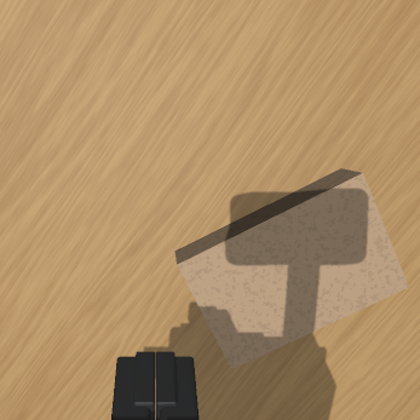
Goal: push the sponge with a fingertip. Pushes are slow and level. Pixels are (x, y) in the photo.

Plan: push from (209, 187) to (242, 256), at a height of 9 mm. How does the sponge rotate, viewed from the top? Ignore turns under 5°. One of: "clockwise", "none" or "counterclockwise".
counterclockwise
